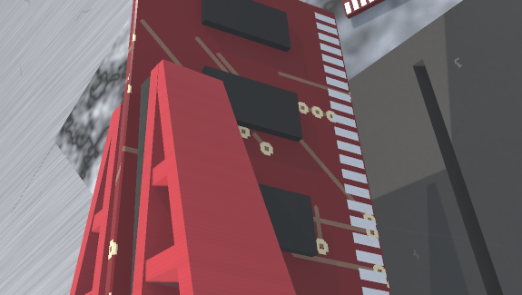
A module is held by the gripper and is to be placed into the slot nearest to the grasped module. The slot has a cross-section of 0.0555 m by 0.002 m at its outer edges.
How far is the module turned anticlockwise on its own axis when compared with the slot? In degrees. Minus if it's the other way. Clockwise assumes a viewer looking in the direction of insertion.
0
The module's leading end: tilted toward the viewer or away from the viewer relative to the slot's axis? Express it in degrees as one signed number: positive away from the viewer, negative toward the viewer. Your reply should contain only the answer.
-5
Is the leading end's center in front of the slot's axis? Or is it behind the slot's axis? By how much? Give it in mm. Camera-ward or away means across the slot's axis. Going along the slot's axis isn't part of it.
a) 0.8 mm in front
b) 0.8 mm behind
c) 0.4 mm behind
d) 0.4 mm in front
b
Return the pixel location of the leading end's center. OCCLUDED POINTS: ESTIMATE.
(363, 179)
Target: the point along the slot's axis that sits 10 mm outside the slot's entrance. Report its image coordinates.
(419, 211)
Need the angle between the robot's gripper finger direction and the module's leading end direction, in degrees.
91°
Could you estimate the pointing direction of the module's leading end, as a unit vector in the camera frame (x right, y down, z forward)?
[0.92, 0.26, 0.28]
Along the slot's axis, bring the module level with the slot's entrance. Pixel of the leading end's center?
(469, 208)
